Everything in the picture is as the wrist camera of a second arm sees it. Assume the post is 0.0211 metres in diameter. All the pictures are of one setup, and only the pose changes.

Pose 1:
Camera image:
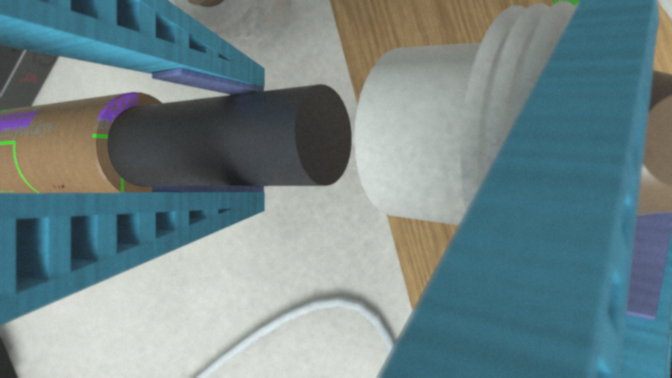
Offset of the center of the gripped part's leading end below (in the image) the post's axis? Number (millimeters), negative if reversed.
+0.5
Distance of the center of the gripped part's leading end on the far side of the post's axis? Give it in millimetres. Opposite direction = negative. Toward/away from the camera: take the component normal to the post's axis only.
+2.0
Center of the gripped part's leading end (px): (401, 133)
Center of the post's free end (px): (325, 135)
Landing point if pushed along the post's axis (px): (330, 137)
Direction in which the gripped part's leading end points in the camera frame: [-0.80, -0.10, 0.59]
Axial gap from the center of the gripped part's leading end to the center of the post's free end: 16.7 mm

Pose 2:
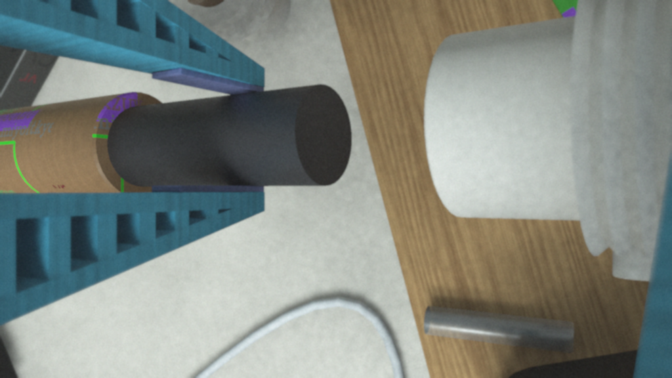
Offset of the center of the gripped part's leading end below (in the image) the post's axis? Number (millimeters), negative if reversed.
0.0
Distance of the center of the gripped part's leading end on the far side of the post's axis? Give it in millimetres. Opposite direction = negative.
0.0
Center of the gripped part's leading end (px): (460, 127)
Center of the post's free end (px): (325, 135)
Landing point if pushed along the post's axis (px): (325, 135)
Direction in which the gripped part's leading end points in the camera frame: [-0.84, 0.00, 0.54]
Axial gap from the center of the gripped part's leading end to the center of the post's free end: 29.6 mm

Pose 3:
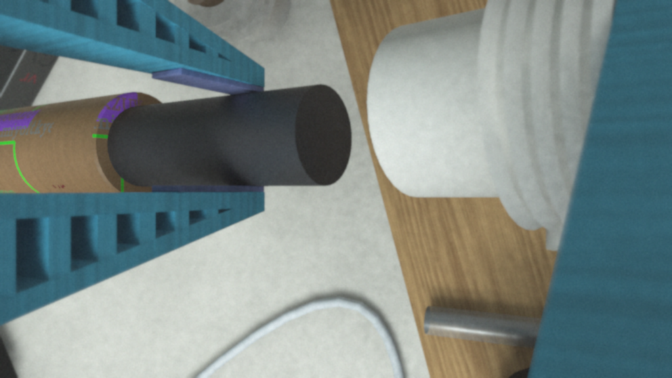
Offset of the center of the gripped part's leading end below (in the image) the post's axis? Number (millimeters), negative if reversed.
-3.3
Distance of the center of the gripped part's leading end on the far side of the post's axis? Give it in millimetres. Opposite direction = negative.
+2.1
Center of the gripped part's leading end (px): (415, 112)
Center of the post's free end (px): (325, 135)
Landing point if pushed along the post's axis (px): (329, 119)
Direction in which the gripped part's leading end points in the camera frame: [-0.79, 0.01, 0.62]
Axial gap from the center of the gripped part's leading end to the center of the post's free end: 19.7 mm

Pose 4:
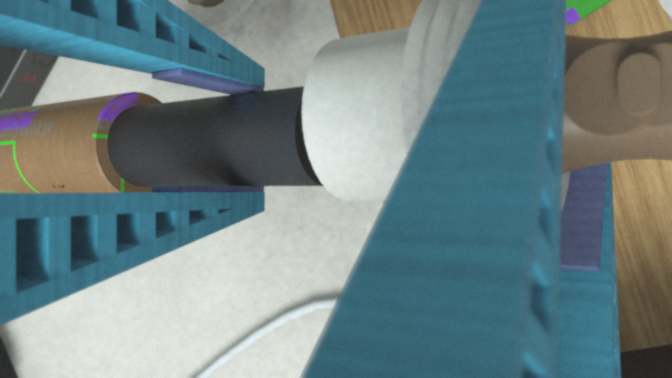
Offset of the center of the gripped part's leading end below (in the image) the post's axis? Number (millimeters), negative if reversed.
-2.6
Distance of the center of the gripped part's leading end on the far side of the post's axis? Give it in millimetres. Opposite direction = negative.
+0.5
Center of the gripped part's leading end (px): (348, 120)
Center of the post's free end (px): (325, 135)
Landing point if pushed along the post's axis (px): (325, 122)
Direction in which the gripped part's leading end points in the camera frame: [-0.84, 0.00, 0.54]
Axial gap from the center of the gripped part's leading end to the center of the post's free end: 5.5 mm

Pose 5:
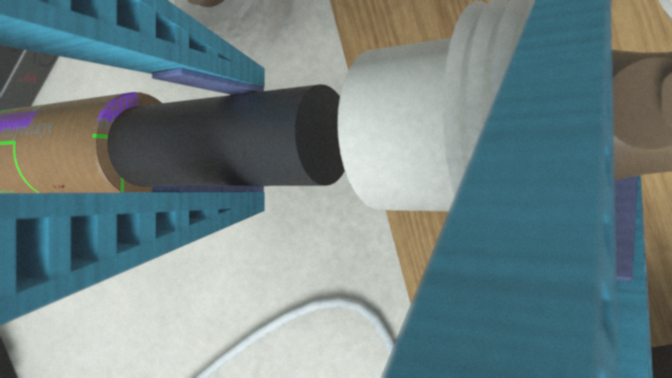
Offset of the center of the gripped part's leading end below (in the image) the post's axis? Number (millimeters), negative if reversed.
-0.3
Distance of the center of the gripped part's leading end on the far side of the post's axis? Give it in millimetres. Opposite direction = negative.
+4.8
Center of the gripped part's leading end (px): (380, 130)
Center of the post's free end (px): (325, 135)
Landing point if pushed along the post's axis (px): (337, 133)
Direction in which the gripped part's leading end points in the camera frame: [-0.84, 0.00, 0.54]
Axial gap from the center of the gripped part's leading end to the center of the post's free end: 10.4 mm
